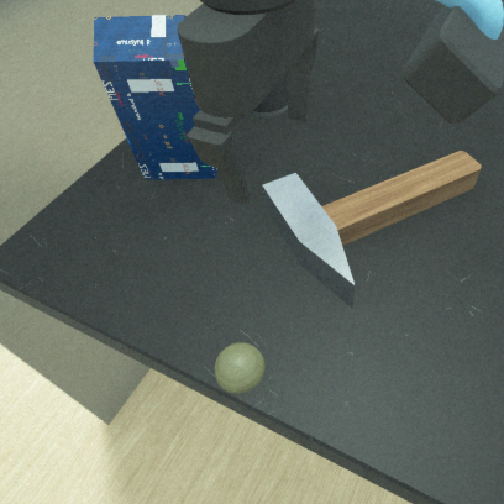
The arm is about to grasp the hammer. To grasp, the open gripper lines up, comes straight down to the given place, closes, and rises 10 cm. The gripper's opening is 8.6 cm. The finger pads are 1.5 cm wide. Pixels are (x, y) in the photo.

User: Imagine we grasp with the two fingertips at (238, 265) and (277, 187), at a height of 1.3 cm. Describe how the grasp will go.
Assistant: It slips out as the fingers close.
